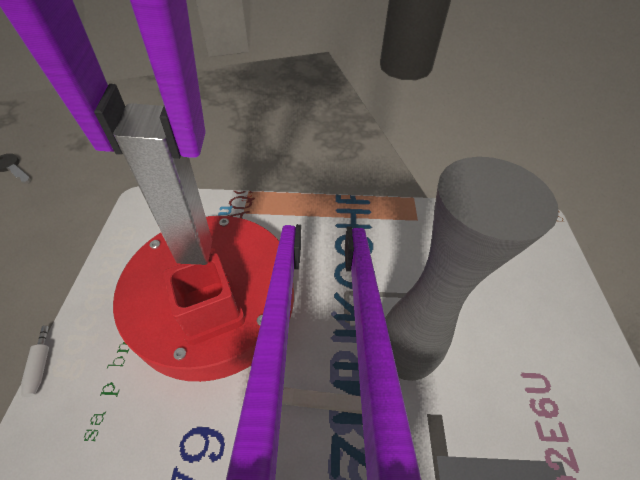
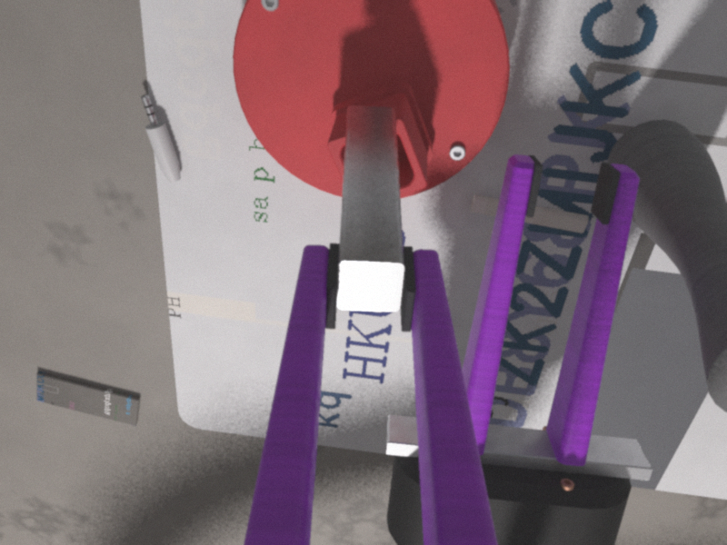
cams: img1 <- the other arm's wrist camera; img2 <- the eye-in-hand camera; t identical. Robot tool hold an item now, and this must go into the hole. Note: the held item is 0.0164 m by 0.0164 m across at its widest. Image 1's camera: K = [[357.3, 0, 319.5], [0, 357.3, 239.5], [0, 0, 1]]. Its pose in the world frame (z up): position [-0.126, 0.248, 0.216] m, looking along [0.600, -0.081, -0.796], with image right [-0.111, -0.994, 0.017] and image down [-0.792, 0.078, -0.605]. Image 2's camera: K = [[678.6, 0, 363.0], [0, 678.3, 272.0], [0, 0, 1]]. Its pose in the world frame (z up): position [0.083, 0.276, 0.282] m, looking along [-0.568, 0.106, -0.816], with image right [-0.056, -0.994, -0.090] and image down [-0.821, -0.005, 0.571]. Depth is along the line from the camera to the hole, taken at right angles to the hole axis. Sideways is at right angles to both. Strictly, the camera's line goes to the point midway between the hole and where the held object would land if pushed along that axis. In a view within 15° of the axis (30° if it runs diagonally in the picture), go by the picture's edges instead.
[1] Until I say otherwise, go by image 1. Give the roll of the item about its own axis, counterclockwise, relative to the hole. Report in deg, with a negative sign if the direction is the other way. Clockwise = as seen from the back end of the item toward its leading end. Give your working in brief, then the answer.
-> Across its leading end, its midline runs from [178, 249] to [210, 251]
Matched to the hole, that would run from [178, 255] to [209, 245]
So it's rolled about 24° clockwise
=> -24
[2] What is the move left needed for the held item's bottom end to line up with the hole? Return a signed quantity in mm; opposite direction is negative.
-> +5.8
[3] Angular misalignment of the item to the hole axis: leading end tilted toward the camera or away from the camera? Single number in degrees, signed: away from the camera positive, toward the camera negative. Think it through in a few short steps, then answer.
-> If it were straight, the item would be seen about 39° from end-on
It's seen about 33° from end-on
Its back end leans 39 - 33 = 6° toward the camera, so its leading end points away from the camera
=> +6
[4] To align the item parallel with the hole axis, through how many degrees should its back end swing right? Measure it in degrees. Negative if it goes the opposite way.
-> -2
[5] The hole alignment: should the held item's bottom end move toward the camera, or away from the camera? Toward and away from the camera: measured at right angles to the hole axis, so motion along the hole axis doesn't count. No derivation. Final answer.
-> toward
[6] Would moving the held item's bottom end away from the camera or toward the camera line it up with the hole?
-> toward
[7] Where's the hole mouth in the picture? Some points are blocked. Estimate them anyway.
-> [196, 282]
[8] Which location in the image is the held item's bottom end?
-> [194, 250]
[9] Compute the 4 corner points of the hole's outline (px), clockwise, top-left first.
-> [169, 272], [212, 258], [224, 292], [178, 309]
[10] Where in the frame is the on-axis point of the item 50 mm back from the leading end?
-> [171, 188]
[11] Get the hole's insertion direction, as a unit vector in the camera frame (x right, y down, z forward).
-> [-0.02, 0.61, 0.80]
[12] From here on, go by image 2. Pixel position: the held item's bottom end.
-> [370, 127]
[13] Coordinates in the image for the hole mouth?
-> [377, 165]
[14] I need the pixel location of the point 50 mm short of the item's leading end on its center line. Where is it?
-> [370, 210]
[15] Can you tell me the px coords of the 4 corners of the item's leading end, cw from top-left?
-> [347, 105], [395, 107], [392, 149], [346, 147]
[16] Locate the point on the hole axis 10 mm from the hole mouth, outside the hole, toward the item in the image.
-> [375, 177]
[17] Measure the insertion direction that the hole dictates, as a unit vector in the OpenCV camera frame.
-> [0.09, -0.57, 0.82]
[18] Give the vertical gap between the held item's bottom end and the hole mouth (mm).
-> 5.0 mm
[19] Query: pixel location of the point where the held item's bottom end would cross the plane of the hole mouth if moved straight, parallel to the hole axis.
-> [371, 122]
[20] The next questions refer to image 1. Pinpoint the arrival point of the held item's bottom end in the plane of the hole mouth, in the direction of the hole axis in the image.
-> [196, 256]
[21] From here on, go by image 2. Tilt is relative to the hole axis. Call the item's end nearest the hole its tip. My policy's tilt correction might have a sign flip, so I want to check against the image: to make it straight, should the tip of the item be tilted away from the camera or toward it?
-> The tip should be tilted away from the camera.
